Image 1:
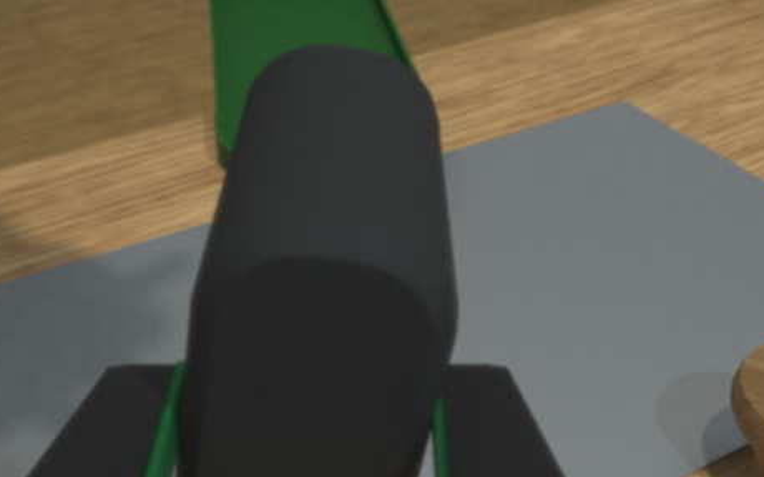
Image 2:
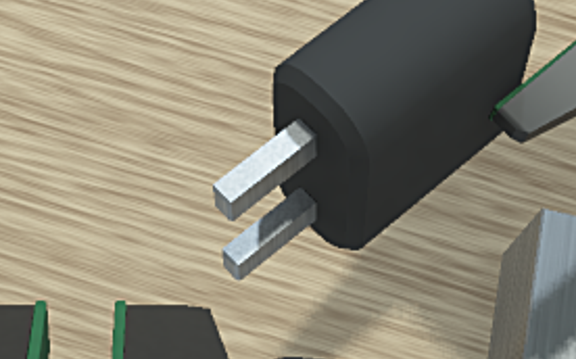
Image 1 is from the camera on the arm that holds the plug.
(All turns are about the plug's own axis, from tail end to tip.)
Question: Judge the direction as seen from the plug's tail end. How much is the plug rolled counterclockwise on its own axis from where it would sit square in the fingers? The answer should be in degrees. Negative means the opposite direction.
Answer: -10
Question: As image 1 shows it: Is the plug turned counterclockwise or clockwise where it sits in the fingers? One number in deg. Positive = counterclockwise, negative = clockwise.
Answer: -10
